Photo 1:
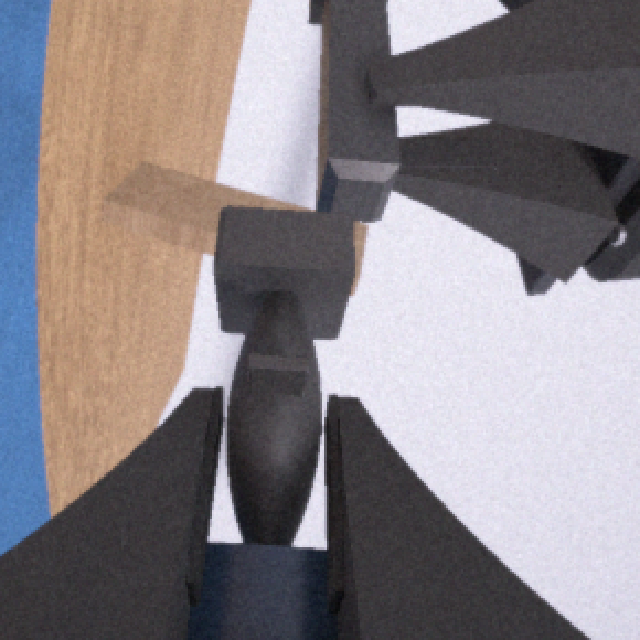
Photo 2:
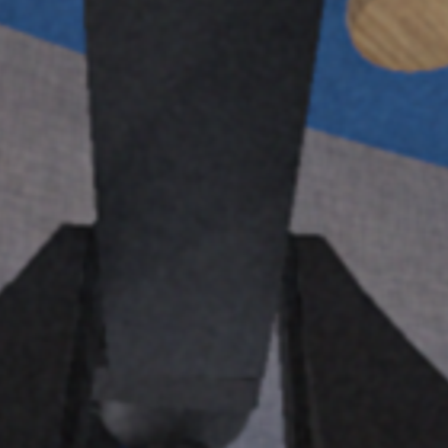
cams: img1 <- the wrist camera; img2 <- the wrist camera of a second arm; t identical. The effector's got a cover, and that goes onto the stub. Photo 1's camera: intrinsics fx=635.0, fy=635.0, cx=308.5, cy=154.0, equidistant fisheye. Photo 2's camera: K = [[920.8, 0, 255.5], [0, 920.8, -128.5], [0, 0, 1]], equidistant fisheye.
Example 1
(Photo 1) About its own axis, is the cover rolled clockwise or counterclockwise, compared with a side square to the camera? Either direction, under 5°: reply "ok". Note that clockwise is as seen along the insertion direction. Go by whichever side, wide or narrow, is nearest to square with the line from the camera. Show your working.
Across its leading end, its midline runs from (223, 247) to (346, 255)
Square to the camera, that would run from (223, 247) to (346, 255)
So it's rolled about 0°
=> ok
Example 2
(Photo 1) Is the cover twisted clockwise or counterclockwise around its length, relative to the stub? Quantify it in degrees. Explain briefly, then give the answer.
Across its leading end, its midline runs from (223, 247) to (346, 255)
Matched to the stub, that would run from (223, 245) to (345, 256)
So it's rolled about 2° counterclockwise
=> 2° counterclockwise
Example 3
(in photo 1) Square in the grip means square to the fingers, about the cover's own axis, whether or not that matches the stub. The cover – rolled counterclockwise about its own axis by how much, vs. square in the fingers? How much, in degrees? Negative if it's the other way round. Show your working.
Across its leading end, its midline runs from (223, 247) to (346, 255)
Square in the fingers, that would run from (223, 247) to (346, 255)
So it's rolled about 0°
=> 0
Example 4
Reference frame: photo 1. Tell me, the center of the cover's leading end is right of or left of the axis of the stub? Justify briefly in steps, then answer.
Leading end at (284, 251), stub at (356, 201)
Gap along the axis ≈ 10.9 mm
Pushed straight on, it lands at (288, 189)
Its miss has a component of 67.5 px left
Scale that way ≈ 6.63 px/mm
Offset = 67.5 / 6.63 = 10.2 mm
=> left
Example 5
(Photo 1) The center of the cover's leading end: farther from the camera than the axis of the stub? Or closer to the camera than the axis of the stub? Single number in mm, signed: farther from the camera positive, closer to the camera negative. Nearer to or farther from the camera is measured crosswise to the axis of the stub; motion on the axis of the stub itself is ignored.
-2.8
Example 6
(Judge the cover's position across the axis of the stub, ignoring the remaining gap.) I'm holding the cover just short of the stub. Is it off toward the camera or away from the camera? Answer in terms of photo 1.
It's off toward the camera.
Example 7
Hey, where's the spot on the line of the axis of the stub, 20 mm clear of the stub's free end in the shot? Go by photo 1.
(357, 321)
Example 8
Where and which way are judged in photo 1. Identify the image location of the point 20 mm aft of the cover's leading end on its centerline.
(276, 387)
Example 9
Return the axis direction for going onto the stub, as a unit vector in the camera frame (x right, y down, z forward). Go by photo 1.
[0.03, -0.77, 0.64]
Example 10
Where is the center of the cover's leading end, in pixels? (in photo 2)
(174, 311)
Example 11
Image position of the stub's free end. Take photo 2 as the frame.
(188, 339)
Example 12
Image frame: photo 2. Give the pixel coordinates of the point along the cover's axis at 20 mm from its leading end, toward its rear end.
(173, 389)
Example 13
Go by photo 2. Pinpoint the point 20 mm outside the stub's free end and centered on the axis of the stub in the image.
(185, 423)
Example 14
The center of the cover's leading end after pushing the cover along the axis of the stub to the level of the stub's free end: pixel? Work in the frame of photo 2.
(175, 258)
